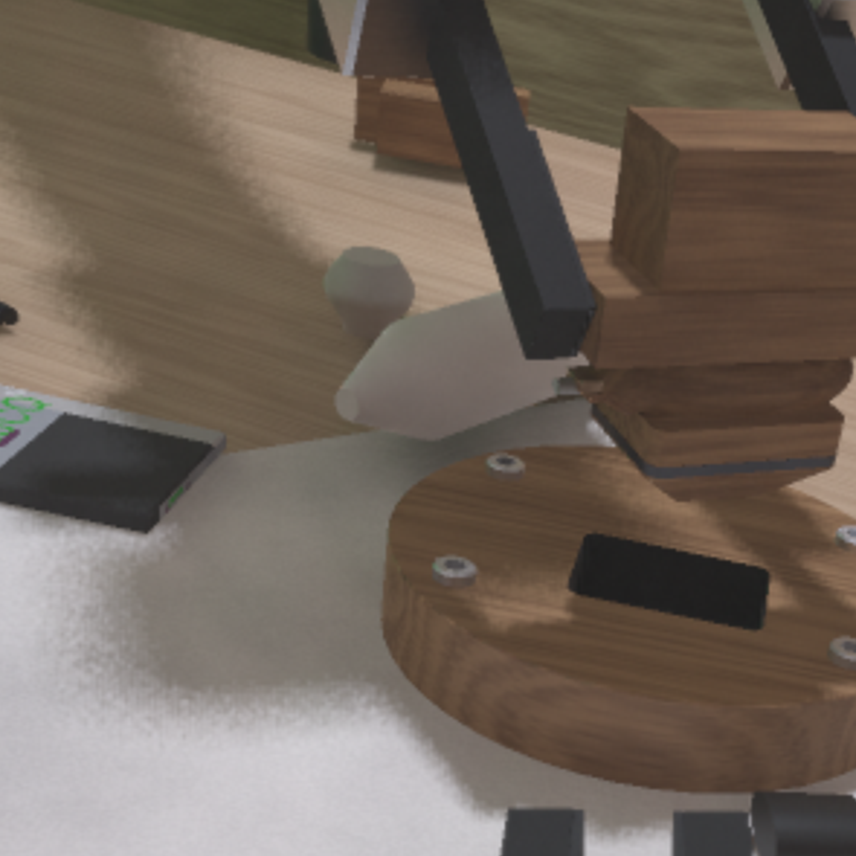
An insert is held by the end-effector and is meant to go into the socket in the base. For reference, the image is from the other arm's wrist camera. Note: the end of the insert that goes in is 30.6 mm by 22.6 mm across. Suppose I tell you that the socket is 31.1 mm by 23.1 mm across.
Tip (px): [704, 481]
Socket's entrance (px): [671, 580]
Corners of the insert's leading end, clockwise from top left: [644, 467], [732, 461], [764, 495], [675, 502]
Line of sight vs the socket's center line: 64.3°
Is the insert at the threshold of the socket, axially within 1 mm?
No
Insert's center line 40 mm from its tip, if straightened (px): [760, 200]
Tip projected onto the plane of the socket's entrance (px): [680, 601]
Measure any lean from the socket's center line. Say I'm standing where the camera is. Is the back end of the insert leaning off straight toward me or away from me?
Toward
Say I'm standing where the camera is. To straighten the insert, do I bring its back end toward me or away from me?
Away
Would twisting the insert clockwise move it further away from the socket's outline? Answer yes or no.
No
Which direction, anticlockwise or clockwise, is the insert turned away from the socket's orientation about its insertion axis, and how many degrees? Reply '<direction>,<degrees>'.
anticlockwise,31.4
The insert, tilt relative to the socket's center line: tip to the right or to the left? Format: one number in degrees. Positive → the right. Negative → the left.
0.9
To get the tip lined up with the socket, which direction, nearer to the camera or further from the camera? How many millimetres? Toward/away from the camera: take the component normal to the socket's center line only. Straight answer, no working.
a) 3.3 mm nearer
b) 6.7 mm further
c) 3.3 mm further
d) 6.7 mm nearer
b
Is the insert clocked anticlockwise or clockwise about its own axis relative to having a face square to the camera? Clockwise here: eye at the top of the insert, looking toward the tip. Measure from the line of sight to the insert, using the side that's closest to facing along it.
Anticlockwise
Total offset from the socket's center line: 7.0 mm
